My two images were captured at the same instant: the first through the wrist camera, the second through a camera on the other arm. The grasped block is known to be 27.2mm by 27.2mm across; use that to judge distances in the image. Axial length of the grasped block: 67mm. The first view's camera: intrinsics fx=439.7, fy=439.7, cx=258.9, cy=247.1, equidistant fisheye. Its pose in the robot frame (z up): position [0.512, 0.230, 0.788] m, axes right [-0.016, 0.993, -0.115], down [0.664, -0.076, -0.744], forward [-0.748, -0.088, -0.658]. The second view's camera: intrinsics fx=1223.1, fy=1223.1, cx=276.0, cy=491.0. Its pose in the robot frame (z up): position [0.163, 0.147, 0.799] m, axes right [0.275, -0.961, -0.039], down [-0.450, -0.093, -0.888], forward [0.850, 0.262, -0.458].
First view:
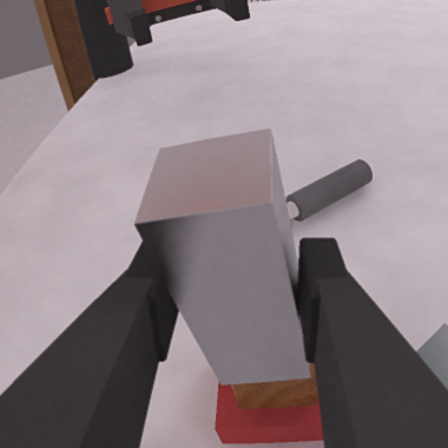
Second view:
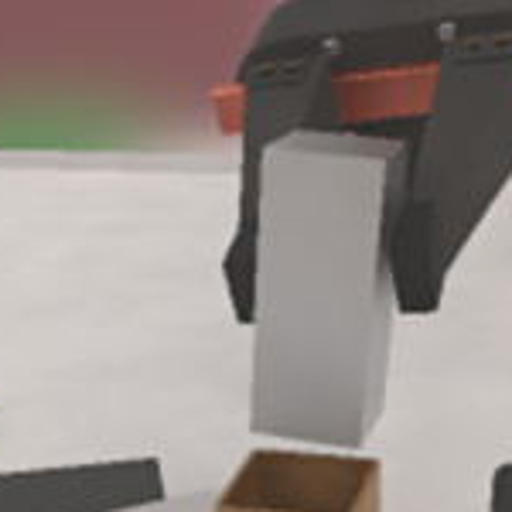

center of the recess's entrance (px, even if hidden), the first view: (267, 311)
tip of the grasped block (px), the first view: (265, 344)
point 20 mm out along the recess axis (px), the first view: (260, 271)
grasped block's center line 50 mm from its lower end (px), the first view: (226, 229)
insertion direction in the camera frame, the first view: [0.12, 0.74, 0.66]
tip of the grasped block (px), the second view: (318, 421)
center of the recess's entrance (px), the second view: (299, 482)
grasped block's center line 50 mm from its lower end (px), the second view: (332, 219)
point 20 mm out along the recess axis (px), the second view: (297, 404)
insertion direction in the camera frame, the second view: [0.04, 0.89, 0.46]
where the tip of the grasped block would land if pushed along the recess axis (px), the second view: (319, 447)
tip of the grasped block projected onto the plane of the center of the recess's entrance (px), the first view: (267, 356)

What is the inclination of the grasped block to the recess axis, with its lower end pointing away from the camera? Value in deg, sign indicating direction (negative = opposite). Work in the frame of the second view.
-2

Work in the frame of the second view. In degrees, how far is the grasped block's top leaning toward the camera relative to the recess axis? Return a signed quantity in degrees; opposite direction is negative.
-2

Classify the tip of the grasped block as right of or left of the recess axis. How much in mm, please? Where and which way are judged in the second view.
right, 5 mm

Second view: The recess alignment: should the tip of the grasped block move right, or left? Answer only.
left

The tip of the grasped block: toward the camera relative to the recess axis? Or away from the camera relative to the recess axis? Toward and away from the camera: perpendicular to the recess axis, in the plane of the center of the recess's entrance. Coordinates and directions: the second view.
away

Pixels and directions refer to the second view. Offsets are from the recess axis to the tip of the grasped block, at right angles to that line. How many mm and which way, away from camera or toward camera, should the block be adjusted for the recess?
19 mm toward the camera.

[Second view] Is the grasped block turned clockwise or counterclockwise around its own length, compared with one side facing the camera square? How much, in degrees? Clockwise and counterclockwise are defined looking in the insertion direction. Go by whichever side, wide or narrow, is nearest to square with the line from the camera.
clockwise, 13 degrees

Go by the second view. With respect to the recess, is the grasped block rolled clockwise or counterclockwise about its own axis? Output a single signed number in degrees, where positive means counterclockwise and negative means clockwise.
0

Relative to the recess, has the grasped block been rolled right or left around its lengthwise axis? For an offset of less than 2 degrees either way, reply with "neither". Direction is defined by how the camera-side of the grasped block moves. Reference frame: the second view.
neither

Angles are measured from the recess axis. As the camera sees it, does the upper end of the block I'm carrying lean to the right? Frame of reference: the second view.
Yes

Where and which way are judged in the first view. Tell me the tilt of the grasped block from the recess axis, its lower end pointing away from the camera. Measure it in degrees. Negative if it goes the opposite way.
3

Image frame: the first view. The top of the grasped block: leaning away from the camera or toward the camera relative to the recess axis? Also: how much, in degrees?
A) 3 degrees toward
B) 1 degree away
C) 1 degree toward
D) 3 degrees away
A
